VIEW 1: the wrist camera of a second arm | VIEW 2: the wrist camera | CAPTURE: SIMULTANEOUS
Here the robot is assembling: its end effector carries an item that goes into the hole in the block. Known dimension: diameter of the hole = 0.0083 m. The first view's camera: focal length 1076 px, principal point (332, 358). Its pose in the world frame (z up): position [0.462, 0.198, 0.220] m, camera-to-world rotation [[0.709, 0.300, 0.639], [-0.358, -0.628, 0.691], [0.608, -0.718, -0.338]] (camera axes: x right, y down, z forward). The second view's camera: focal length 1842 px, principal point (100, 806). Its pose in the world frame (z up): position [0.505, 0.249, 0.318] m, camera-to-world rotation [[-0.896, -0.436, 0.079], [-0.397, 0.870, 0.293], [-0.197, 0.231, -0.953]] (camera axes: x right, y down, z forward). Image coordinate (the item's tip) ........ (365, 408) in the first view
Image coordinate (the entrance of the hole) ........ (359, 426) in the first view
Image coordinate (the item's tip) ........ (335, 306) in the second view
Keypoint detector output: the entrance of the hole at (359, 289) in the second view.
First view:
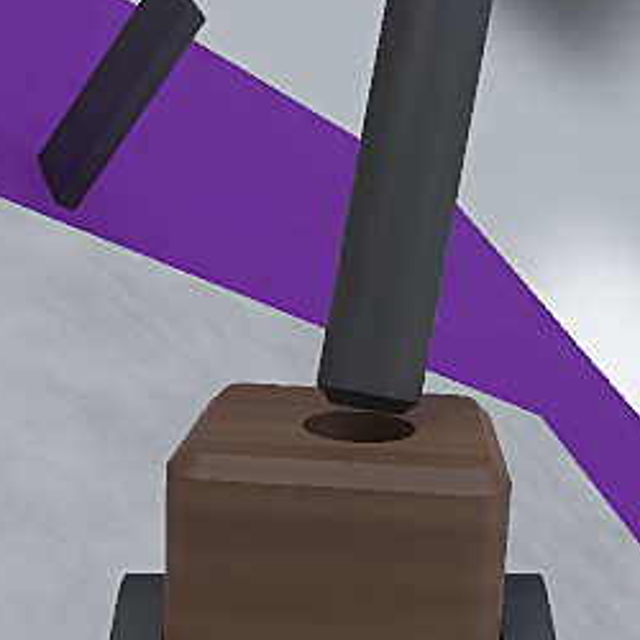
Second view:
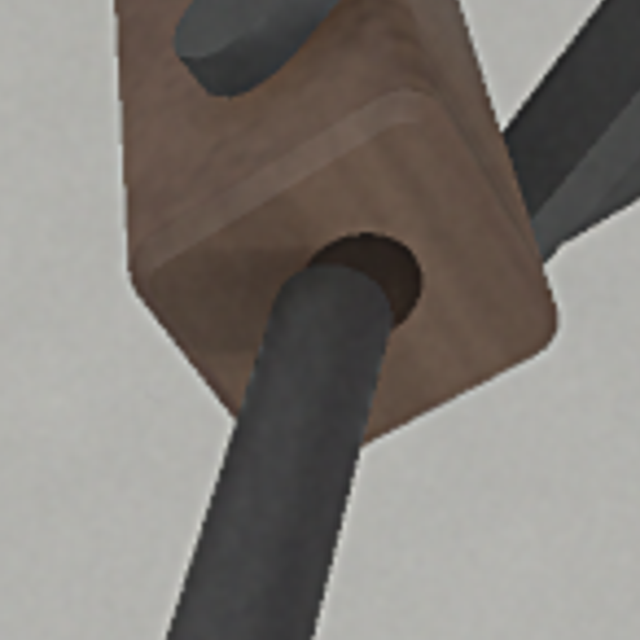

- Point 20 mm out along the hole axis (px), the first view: (373, 145)
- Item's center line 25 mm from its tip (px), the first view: (425, 77)
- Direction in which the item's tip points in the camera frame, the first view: [-0.18, 0.98, -0.02]
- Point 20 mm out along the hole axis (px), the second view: (397, 482)
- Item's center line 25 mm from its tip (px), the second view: (262, 558)
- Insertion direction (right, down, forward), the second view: [-0.02, -0.75, 0.66]
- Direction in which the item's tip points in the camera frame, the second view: [0.24, -0.75, 0.62]
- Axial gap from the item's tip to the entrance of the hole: 0.9 mm
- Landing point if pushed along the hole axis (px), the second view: (333, 298)
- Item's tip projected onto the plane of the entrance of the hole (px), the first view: (364, 420)

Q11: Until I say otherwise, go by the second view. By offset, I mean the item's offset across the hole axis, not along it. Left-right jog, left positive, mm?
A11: -1.8 mm

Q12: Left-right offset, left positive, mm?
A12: 1.8 mm

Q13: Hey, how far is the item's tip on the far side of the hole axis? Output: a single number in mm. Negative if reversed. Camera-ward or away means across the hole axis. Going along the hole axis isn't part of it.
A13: 0.3

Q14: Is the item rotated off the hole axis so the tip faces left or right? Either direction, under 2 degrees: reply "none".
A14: Right
